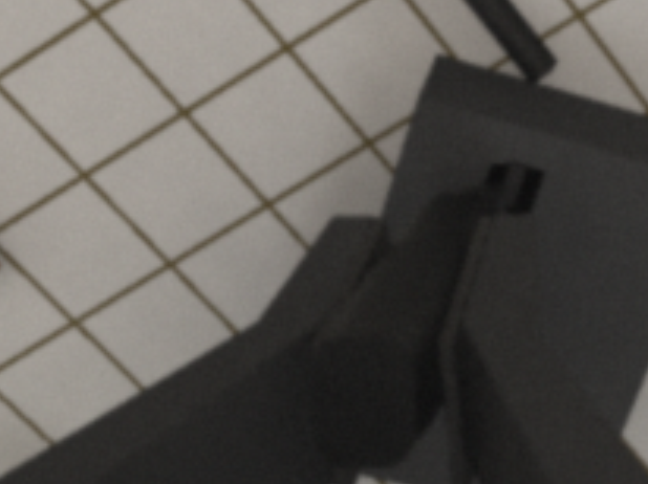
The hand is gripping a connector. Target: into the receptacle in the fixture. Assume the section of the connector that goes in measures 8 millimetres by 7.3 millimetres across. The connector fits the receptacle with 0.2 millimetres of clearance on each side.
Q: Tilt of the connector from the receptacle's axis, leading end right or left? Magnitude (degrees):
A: right, 7°
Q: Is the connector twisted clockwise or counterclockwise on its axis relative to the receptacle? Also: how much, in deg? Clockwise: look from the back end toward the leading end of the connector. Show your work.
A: Across its leading end, its midline runs from (455, 213) to (507, 213)
Matched to the receptacle, that would run from (456, 204) to (506, 222)
So it's rolled about 20° counterclockwise
So: counterclockwise, 20°
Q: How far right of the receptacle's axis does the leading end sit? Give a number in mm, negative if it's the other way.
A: -3.2
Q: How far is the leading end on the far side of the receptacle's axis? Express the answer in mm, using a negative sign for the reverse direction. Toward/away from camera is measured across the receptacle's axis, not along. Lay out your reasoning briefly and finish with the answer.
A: Leading end at (481, 213), receptacle at (511, 188)
Gap along the axis ≈ 2.2 mm
Pushed straight in, it lands at (483, 204)
Its miss has a component of 21.3 px away from the camera
Scale that way ≈ 6.12 px/mm
Offset = 21.3 / 6.12 = 3.5 mm
So: 3.5
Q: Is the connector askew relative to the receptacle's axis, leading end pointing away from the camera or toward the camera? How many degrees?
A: away, 13°
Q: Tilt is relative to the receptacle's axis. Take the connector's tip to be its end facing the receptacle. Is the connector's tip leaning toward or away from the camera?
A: It's leaning away from the camera.
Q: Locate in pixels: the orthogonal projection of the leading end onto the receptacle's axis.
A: (509, 197)
